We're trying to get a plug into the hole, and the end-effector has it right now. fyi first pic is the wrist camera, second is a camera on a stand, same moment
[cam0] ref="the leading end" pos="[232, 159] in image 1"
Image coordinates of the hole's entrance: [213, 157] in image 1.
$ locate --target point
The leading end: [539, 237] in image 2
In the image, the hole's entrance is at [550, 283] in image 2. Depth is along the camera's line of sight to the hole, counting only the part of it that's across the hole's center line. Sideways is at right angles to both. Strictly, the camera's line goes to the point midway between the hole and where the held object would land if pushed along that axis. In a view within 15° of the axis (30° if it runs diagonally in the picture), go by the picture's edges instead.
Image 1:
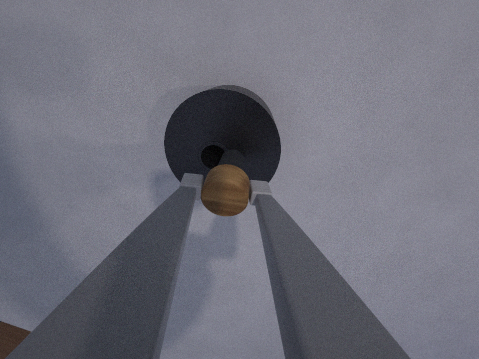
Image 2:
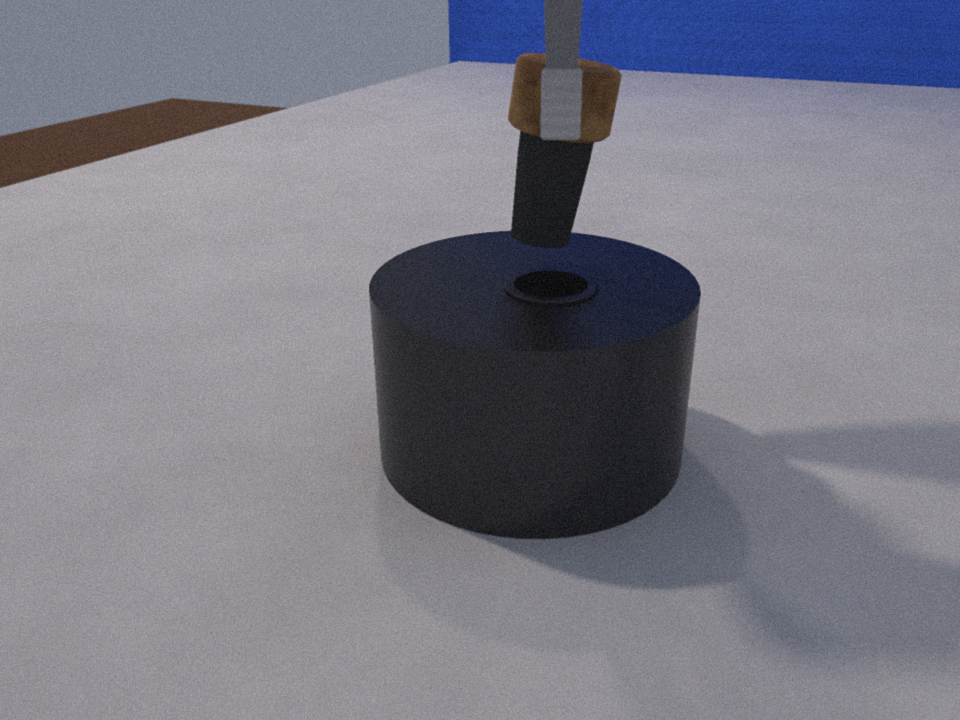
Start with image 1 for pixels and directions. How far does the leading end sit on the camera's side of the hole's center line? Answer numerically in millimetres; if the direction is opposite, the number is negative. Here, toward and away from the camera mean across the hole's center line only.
6.6

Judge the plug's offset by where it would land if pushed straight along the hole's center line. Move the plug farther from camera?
Yes
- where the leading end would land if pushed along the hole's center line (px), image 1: [233, 156]
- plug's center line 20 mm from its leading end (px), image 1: [229, 175]
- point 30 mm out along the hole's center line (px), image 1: [204, 175]
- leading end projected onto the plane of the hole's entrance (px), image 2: [539, 263]
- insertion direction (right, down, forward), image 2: [0.01, 0.89, 0.45]
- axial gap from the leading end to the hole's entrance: 6.9 mm

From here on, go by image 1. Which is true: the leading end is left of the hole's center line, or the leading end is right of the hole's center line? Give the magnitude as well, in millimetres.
12.5 mm right

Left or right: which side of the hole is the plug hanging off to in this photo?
right
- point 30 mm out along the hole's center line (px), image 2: [554, 158]
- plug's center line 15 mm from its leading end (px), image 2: [549, 179]

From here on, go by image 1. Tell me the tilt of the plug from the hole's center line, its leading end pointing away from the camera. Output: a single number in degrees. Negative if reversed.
-8

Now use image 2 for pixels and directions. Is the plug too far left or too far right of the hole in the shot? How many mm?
Left, 3.0 mm
